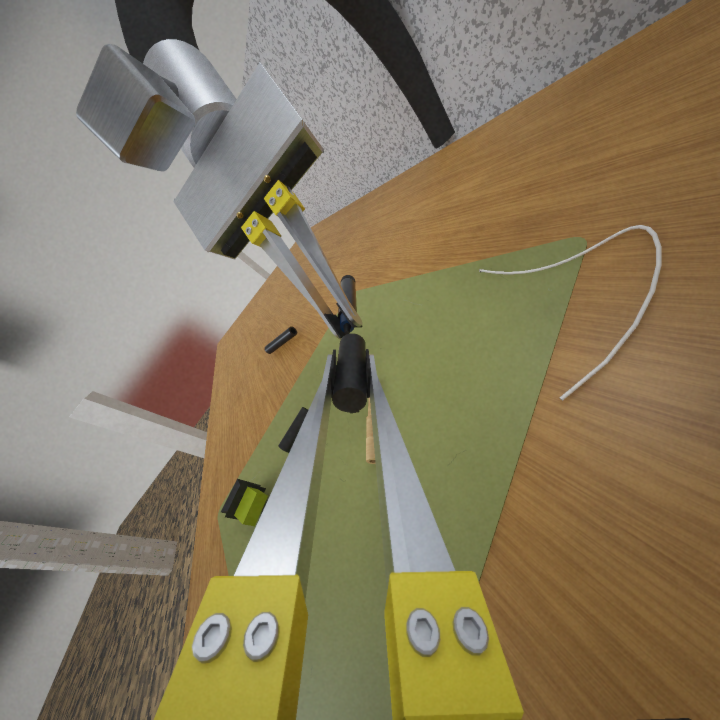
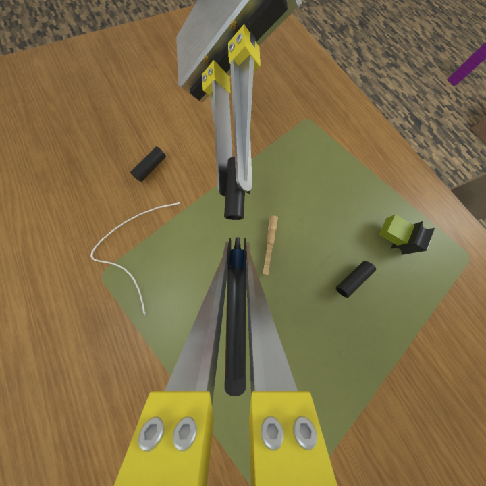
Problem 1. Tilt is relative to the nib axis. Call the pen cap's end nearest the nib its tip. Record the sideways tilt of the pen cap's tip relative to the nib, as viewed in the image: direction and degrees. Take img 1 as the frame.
Right, 2°
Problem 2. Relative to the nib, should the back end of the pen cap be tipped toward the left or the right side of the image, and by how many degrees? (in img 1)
Toward the right side, 2 degrees
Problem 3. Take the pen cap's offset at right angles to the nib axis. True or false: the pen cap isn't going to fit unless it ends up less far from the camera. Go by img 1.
False
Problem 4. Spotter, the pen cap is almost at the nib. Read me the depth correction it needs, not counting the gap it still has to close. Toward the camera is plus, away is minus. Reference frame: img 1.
-1.2 mm
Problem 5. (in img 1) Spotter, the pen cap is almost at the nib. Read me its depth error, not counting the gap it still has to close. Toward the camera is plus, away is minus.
+1.2 mm
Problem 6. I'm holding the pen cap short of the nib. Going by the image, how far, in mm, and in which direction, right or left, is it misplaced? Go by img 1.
3.7 mm, right
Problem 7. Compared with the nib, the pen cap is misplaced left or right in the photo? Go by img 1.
Right
